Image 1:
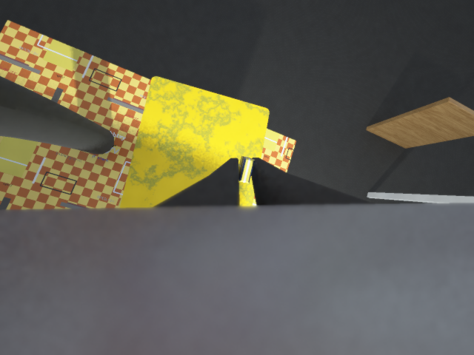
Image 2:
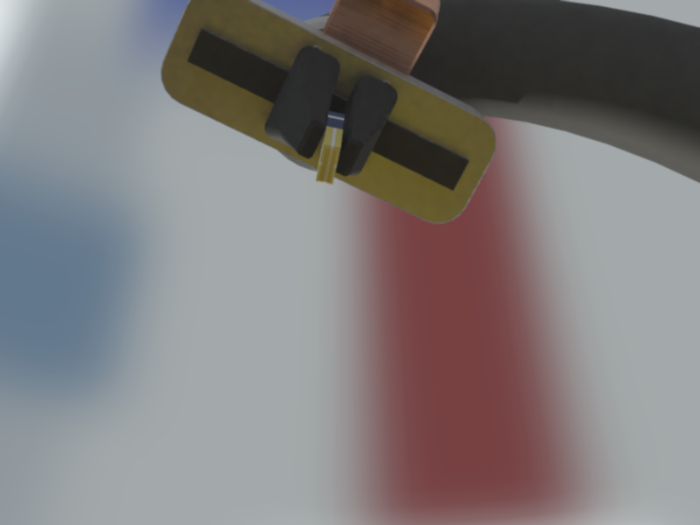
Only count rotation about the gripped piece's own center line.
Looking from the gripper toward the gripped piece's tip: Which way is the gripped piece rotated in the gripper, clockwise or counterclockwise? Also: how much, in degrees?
14° clockwise
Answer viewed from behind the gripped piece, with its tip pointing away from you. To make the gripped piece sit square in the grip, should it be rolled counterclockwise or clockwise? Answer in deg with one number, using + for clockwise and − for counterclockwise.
-14
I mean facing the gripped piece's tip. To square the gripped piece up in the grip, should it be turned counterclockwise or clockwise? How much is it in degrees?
14° clockwise
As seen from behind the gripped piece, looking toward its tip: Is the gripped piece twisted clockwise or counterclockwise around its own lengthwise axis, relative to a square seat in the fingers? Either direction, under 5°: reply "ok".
Clockwise
